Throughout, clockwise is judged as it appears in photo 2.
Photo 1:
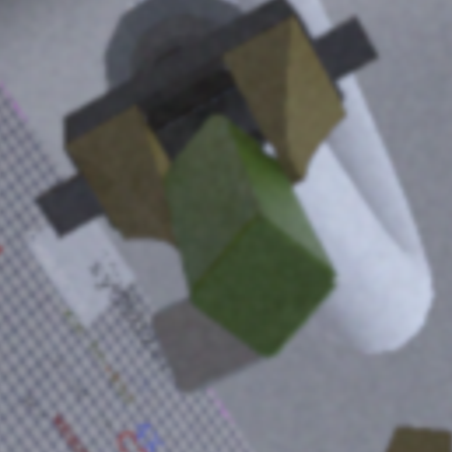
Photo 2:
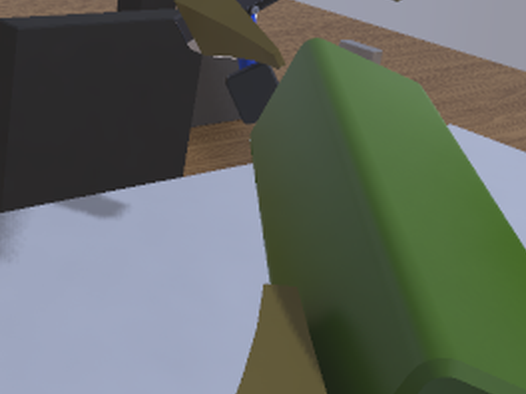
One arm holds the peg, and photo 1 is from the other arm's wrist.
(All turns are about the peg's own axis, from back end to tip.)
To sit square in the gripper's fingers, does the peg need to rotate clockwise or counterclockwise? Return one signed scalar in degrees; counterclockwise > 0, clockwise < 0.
21.0
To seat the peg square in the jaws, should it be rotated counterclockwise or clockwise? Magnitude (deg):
21.0° counterclockwise
